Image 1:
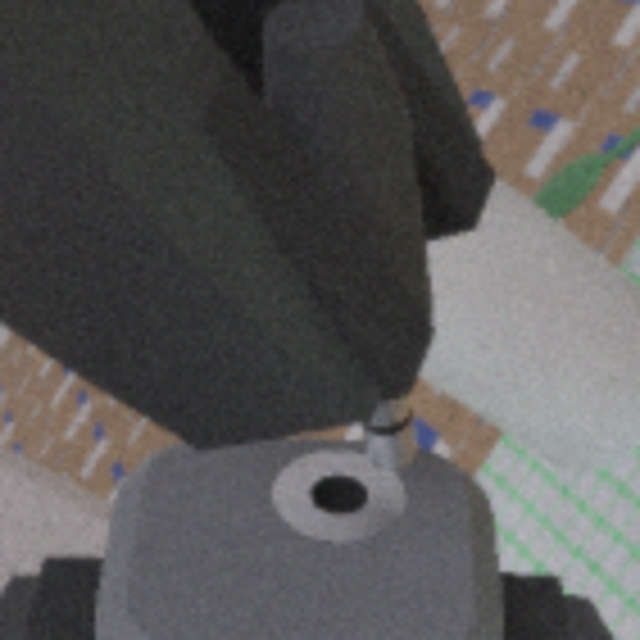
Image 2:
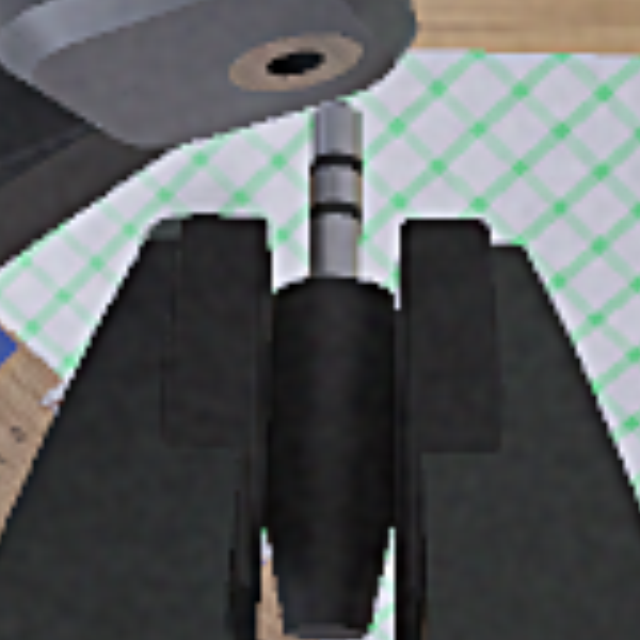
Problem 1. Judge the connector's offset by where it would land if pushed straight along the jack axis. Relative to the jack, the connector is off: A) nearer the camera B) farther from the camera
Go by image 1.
B
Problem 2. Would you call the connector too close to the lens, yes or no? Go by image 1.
No
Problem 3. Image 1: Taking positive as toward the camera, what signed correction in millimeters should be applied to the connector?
+2 mm
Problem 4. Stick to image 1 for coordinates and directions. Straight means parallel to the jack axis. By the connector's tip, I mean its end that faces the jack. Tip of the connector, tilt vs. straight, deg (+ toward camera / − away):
-10°
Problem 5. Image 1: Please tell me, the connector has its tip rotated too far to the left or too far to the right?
Too far to the right.
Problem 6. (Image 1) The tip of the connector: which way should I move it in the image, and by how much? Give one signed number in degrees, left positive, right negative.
9°
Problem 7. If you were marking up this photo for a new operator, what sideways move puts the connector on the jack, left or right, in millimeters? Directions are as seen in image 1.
Left, 4 mm
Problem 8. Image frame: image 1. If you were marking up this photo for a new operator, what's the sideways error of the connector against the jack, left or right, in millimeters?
Right, 4 mm
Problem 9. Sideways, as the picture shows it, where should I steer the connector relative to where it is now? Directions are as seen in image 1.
Further left
